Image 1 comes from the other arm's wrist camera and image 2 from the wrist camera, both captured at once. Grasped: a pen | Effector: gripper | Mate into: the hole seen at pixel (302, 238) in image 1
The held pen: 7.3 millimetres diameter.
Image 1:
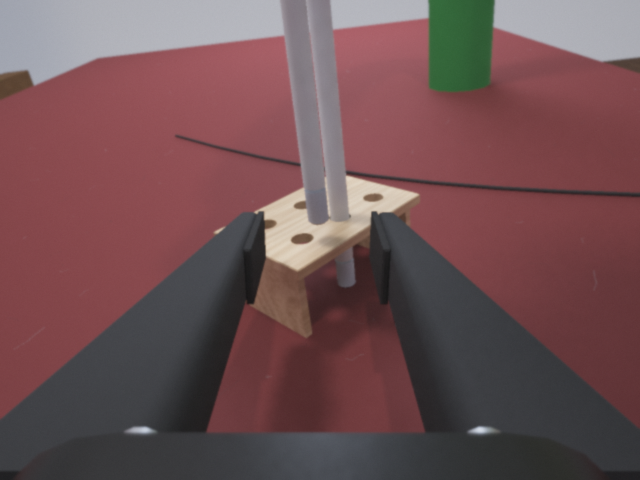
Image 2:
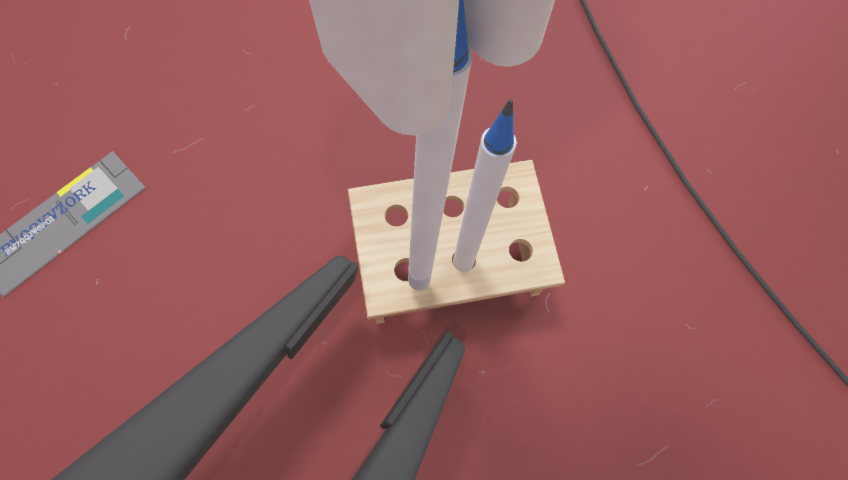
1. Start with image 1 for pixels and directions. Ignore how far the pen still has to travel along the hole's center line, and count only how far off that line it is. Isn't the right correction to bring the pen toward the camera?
No
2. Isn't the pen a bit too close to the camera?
Yes
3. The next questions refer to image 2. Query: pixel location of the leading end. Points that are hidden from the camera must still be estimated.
[419, 280]
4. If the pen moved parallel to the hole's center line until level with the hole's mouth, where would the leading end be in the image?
[418, 285]
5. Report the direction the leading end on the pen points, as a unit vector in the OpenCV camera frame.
[-0.04, 0.34, 0.94]
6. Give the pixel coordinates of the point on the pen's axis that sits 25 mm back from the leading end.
[422, 256]
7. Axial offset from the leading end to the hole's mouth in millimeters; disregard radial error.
7 mm
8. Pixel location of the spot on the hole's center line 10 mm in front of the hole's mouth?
[406, 261]
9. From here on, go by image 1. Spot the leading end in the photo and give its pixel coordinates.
[318, 221]
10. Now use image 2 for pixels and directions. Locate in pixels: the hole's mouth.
[406, 269]
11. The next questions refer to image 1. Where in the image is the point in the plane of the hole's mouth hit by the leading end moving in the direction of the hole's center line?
[321, 239]
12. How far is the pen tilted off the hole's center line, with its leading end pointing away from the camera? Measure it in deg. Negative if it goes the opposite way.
-2
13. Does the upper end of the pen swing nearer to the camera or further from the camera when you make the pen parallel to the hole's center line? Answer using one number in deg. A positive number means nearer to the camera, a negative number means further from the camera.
2
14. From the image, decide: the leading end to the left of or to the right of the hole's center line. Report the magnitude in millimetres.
7 mm right
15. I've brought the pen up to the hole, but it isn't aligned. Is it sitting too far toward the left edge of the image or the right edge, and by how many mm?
The right edge, 7 mm
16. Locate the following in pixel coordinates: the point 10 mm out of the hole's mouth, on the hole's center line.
[298, 213]
